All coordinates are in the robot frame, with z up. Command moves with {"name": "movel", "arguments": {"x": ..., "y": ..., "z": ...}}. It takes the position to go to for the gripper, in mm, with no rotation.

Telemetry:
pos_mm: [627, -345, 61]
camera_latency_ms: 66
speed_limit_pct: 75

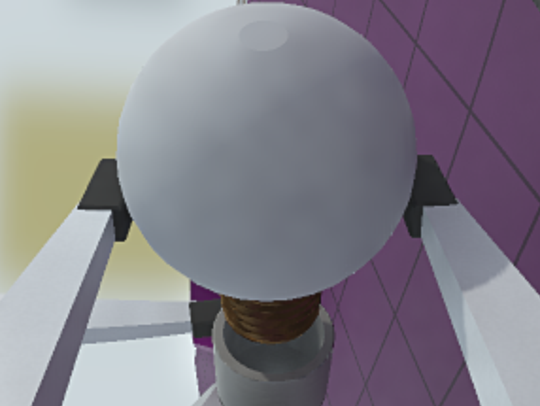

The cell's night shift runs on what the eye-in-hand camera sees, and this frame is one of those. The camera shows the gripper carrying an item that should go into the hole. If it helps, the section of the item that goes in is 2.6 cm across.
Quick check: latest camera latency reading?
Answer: 66 ms
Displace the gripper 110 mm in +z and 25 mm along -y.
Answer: {"name": "movel", "arguments": {"x": 627, "y": -370, "z": 171}}
